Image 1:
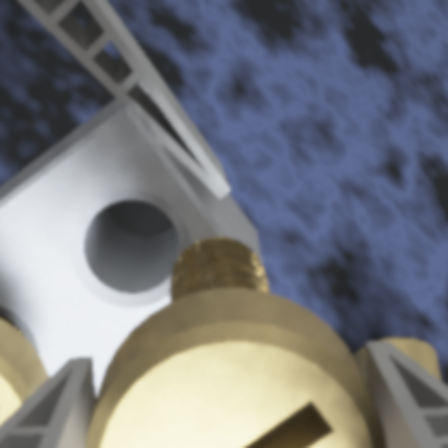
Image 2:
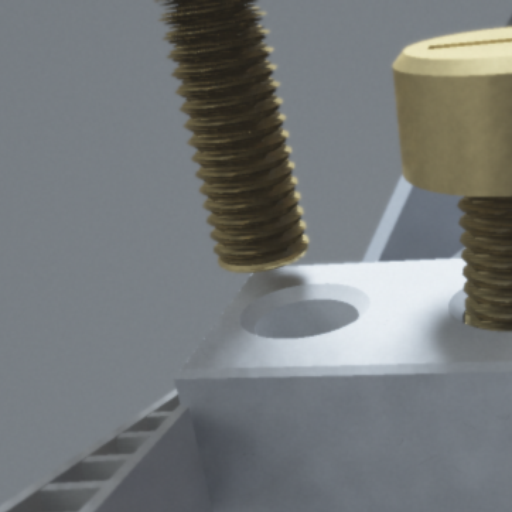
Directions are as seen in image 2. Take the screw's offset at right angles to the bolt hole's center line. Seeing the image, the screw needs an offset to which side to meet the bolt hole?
The right
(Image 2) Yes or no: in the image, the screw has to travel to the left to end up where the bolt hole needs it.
No
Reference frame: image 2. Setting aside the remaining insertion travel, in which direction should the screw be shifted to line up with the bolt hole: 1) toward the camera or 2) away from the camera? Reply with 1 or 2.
1
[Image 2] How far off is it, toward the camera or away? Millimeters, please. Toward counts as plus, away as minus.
-15 mm
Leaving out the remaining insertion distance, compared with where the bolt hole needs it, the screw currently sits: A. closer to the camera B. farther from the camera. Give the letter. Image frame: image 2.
B
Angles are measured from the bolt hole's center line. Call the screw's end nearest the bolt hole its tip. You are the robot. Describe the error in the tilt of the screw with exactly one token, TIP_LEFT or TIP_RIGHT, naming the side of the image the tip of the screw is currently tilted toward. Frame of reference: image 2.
TIP_RIGHT
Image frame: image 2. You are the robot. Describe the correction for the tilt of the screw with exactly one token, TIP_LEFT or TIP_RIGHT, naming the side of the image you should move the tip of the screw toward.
TIP_LEFT
